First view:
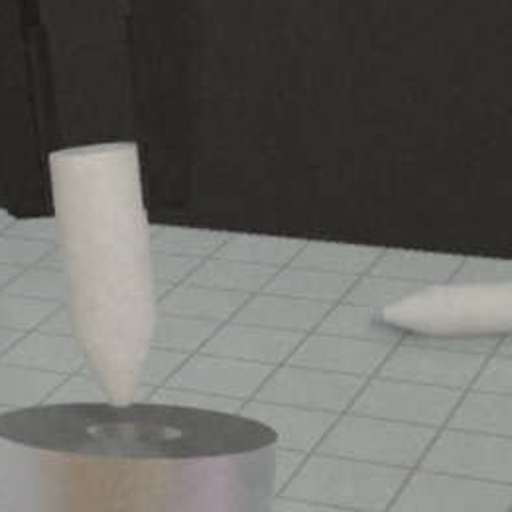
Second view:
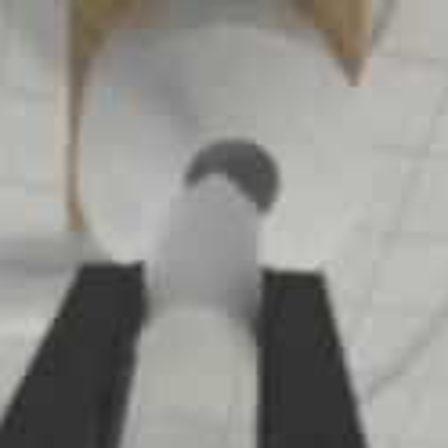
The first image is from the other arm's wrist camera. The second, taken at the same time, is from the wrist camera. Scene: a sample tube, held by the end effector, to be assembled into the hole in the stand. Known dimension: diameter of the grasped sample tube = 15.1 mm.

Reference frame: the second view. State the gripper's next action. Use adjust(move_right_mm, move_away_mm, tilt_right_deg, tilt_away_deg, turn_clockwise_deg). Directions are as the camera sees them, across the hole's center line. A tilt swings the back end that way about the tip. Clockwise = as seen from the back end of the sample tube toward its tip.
adjust(2.5, 2.6, 8, -4, 0)
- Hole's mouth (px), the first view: [134, 431]
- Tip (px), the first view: [121, 404]
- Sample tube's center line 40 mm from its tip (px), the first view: [96, 171]
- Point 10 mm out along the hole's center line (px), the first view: [136, 374]
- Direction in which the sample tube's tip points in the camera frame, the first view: [0.12, 0.96, 0.24]
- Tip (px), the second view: [217, 183]
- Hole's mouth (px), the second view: [232, 184]
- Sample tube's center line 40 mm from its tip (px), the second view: [199, 337]
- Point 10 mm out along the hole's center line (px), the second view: [237, 210]
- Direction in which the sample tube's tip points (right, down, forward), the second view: [0.02, -0.39, 0.92]
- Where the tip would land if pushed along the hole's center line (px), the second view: [215, 172]
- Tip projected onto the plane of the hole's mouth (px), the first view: [120, 428]
